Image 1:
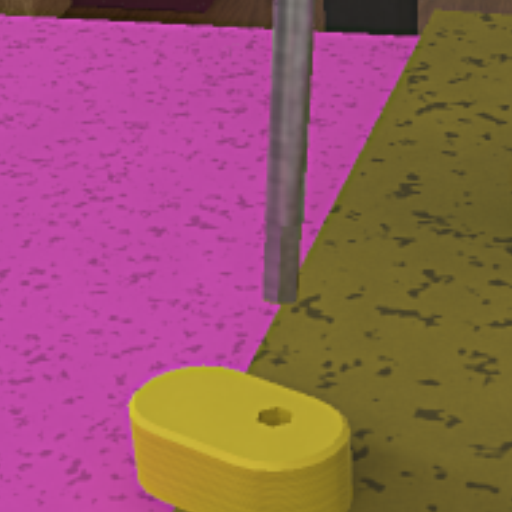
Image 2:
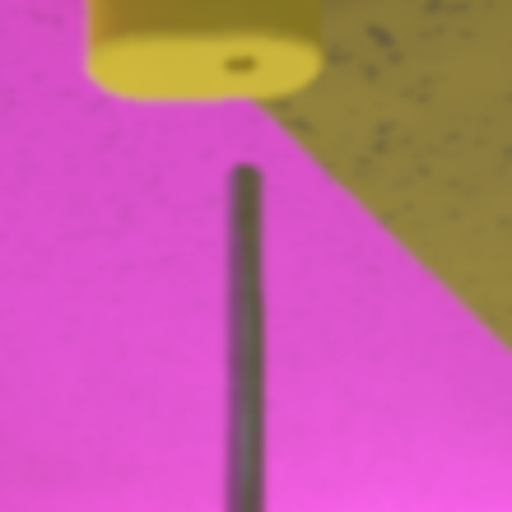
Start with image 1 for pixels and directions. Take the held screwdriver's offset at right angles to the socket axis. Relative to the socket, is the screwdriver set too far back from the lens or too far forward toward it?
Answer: Too far back from the lens, 2.1 mm.

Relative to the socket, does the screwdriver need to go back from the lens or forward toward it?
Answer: Forward toward the lens, 2.1 mm.

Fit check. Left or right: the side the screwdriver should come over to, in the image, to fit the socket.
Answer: Left

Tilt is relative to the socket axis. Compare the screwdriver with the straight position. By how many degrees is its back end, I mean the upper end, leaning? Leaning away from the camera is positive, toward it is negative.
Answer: +10°

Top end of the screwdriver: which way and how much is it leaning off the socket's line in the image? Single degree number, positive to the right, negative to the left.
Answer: 6°
